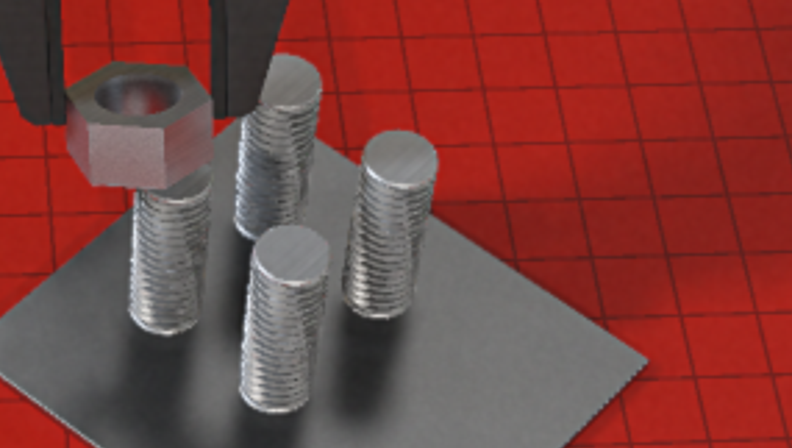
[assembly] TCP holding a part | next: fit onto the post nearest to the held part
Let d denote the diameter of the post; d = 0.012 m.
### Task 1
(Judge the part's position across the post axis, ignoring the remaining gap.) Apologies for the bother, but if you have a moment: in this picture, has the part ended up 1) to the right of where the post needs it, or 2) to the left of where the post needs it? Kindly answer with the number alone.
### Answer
2

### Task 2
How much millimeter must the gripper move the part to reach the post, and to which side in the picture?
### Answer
5.5 mm to the right

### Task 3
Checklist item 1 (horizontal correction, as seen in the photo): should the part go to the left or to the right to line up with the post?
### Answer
Right

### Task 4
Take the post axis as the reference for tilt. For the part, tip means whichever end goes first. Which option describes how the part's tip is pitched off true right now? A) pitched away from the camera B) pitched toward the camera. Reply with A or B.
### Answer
B

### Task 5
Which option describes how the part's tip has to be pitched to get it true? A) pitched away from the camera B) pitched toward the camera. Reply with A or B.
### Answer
A

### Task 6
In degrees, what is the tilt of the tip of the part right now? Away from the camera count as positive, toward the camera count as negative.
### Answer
-18°

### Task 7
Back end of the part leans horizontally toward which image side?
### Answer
Left

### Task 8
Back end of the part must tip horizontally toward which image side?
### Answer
Right
